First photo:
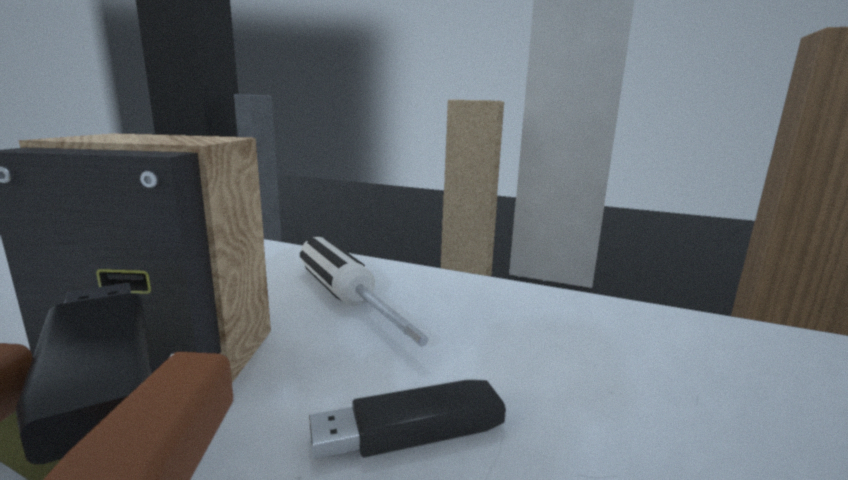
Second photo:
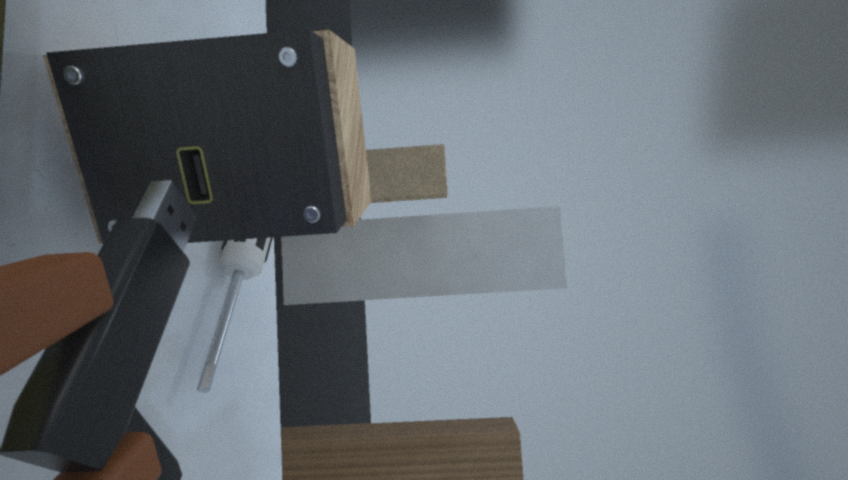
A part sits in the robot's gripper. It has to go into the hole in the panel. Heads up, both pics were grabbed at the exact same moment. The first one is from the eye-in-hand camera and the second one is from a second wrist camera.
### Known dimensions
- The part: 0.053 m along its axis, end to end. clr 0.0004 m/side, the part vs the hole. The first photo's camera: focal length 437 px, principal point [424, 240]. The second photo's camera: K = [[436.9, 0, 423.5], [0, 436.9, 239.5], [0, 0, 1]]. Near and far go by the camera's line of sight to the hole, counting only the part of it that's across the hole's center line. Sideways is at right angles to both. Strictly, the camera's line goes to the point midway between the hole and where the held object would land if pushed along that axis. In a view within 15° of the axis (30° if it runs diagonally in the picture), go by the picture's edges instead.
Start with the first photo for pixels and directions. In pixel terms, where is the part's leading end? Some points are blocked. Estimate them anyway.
[100, 295]

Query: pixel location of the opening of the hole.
[123, 281]

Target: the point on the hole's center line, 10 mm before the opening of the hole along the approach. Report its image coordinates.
[96, 296]

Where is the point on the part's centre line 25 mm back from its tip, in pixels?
[96, 341]

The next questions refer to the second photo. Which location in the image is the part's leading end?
[175, 199]

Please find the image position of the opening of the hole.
[194, 175]

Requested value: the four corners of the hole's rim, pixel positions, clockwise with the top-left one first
[178, 150], [199, 148], [210, 200], [190, 201]

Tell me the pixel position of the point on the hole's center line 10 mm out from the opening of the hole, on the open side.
[171, 182]

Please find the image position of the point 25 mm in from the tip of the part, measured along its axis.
[130, 297]

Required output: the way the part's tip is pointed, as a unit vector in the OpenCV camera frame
[-0.02, -0.78, 0.62]

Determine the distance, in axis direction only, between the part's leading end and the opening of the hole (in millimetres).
13 mm

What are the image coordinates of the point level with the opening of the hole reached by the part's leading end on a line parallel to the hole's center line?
[204, 189]

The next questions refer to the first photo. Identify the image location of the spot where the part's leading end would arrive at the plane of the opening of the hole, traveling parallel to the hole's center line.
[136, 275]

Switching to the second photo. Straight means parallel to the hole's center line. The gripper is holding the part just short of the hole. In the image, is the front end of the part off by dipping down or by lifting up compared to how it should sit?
up

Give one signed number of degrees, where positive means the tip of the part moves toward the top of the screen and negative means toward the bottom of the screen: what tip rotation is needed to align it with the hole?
-34

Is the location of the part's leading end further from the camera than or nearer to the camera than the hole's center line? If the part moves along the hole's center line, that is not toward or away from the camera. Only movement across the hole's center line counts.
Nearer
